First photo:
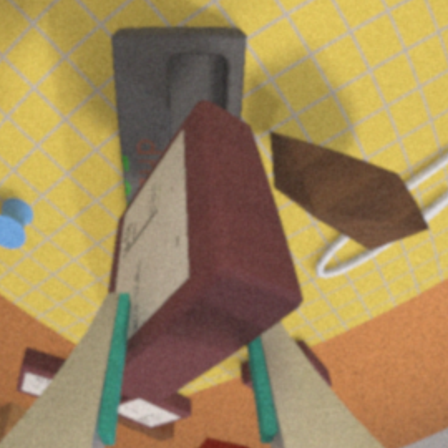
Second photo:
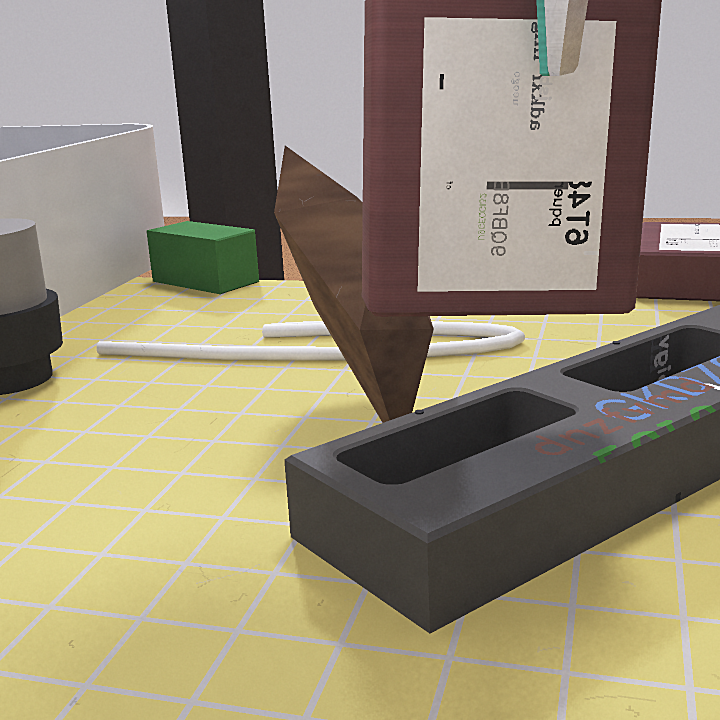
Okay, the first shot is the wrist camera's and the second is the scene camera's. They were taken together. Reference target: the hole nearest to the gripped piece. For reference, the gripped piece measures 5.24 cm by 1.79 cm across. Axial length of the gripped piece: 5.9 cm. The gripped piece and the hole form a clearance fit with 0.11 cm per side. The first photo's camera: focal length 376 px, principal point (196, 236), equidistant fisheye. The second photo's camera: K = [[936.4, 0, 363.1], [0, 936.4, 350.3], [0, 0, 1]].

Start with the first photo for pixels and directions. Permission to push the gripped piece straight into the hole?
Not yet. Tilt the gripped piece's rear end 5° nearer to the camera, pivoting on its leading end. Twist it 32° anticlockwise, as seen from its rear end. Shift the gripped piece 6 mm to the right and 4 mm nearer to the camera. Then guide it straight in.
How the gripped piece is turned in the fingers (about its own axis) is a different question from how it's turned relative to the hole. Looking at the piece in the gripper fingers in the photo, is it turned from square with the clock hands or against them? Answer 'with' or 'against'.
with
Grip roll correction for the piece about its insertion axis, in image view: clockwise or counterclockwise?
counterclockwise
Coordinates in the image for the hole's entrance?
(197, 128)
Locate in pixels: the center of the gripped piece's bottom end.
(178, 177)
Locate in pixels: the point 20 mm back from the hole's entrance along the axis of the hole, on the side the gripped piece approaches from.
(198, 154)
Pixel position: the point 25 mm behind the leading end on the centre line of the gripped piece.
(179, 236)
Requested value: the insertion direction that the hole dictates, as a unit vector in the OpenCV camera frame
[-0.03, -0.64, 0.77]
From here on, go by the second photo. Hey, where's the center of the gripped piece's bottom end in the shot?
(495, 306)
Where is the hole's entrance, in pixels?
(460, 430)
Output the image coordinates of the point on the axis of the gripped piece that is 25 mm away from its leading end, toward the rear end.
(501, 179)
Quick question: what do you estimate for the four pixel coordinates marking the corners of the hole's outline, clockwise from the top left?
(328, 453), (516, 386), (583, 409), (390, 486)
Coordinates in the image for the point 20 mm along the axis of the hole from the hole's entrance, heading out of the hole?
(459, 340)
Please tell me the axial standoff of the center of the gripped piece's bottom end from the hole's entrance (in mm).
28 mm
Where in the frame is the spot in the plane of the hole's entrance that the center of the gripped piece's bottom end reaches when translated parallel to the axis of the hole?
(495, 434)
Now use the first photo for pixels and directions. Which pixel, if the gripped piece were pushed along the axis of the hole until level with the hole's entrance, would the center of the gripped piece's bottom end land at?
(179, 138)
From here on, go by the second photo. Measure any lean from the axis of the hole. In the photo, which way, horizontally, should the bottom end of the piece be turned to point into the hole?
Right
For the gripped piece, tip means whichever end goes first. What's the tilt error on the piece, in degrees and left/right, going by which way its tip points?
3° left
